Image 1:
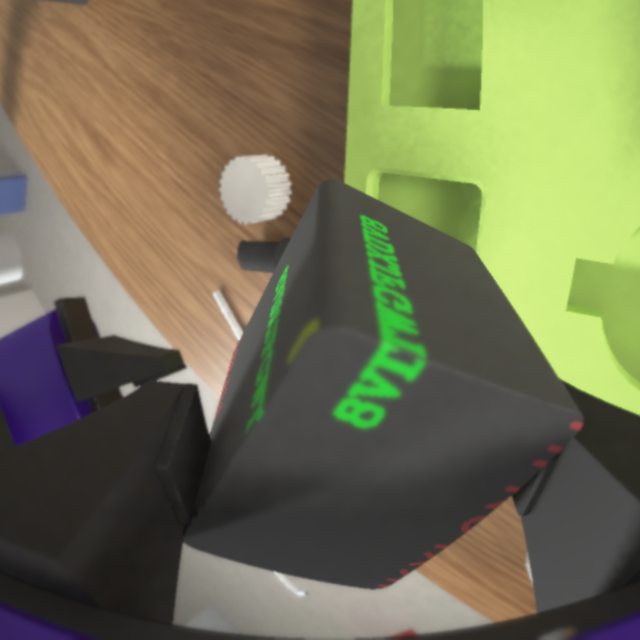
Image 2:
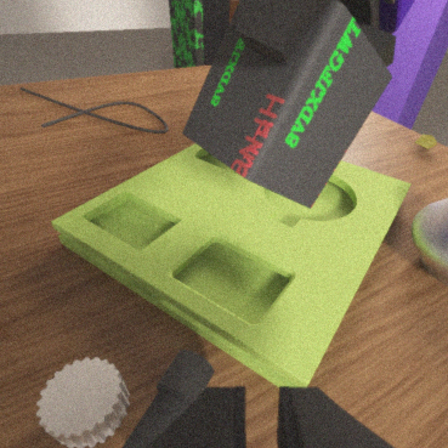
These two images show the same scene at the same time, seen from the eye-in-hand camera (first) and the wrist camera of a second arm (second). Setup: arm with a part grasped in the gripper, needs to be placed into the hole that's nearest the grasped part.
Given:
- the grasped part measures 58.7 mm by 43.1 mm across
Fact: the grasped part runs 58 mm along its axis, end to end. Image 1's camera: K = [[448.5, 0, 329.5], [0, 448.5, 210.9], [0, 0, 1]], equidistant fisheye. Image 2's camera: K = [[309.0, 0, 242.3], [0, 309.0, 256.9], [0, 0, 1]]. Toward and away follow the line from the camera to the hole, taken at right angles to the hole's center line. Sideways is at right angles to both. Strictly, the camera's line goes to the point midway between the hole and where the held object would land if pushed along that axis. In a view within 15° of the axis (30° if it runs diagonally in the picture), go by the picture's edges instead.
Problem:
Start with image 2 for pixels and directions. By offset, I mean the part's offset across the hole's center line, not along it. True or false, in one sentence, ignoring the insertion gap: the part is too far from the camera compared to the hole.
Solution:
True, it is too far from the camera.

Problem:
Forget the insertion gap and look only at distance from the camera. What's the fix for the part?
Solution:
Move it toward the camera.

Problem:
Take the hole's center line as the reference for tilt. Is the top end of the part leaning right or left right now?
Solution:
Right

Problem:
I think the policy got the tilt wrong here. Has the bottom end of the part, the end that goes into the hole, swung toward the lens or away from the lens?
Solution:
toward

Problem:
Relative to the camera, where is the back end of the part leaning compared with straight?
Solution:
Away from the camera

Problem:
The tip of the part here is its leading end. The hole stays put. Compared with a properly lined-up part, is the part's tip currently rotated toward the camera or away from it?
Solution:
The tip is rotated 25° toward the camera.

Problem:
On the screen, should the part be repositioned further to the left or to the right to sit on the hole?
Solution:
It should be repositioned further to the left.

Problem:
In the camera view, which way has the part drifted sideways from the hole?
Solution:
To the right
